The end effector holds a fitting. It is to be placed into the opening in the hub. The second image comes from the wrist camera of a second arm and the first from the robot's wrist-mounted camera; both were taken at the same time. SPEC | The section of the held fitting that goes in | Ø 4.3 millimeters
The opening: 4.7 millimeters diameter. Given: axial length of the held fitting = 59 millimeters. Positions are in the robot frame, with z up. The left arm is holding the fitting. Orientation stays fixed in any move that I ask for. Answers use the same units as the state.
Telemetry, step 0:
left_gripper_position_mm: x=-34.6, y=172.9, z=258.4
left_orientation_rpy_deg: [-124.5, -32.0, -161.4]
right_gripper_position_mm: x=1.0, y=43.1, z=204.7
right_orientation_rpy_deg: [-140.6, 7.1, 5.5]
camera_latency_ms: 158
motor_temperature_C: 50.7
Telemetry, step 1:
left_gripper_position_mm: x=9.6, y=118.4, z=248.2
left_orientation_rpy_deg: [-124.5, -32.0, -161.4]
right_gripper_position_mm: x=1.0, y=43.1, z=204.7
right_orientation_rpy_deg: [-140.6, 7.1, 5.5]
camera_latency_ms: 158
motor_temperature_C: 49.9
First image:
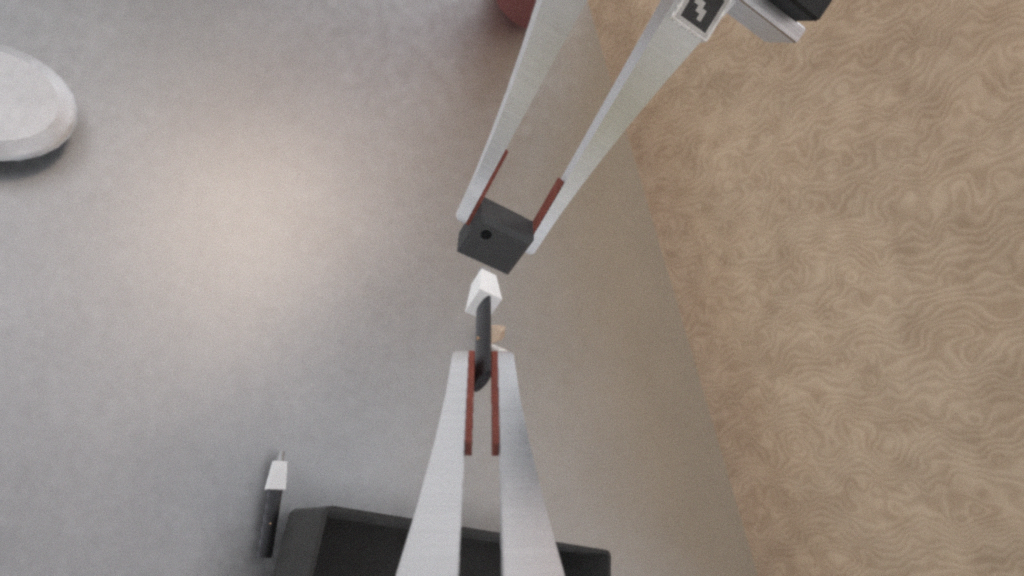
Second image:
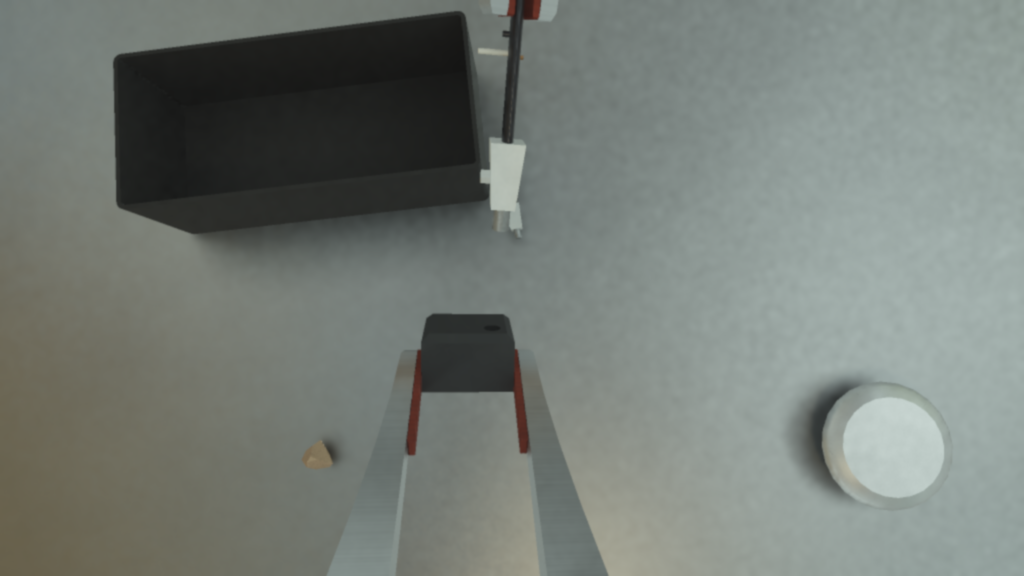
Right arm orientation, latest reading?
[-140.6, 7.1, 5.5]
